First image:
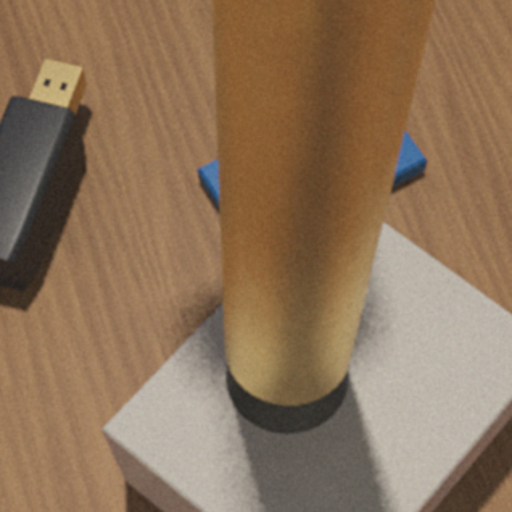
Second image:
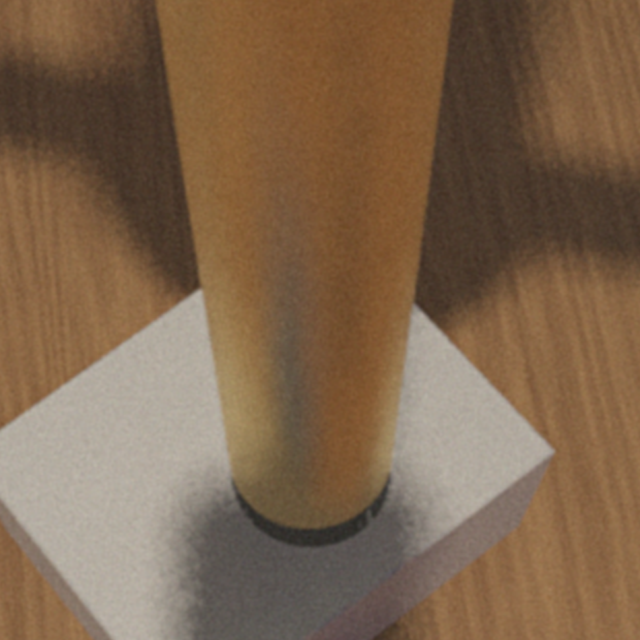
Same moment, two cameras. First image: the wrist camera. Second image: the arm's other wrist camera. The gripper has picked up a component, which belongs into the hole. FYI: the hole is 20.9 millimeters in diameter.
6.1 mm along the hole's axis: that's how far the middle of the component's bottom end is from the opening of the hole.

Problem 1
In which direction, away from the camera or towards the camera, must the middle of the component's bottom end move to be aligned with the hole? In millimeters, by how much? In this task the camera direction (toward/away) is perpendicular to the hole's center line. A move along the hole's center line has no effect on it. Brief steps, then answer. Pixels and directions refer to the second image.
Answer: The second image: bottom at x=310, y=460, hole at x=311, y=473
The first image: bottom at x=287, y=352, hole at x=287, y=376
Let g be the gap along the axis, d the offset away from the second image's camera, and s the offset to the right in the second image
s ≈ -0.2 mm
In the second image it looks 1.7 mm out along the axis: 0.44 g + 0.9 d = 1.7
In the first image it looks 3.7 mm out along the axis: 0.44 g - 0.89 d - 0.14 s = 3.7
Solving: g = 6.1 mm, d = -1.1 mm
Final answer: Away, 1.1 mm
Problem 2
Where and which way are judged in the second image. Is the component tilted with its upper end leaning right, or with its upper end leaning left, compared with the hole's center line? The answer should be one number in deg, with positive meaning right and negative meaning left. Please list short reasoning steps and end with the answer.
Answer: Bottom at x=310, y=460
50 mm back along its center line: x=306, y=192
If it were straight, that would be at x=328, y=189
The difference has a component of 21.1 px left
At about 11.71 px/mm, that's 21.1 / 11.71 = 1.8 mm
Its upper end leans asin(1.8 / 50) = 2° that way, so its bottom points right
Final answer: -2
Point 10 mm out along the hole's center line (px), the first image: x=287, y=347
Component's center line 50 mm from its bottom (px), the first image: x=309, y=133
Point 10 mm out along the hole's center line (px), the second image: x=313, y=437
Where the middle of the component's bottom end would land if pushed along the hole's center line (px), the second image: x=309, y=481
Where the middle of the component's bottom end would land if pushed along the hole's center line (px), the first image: x=287, y=370
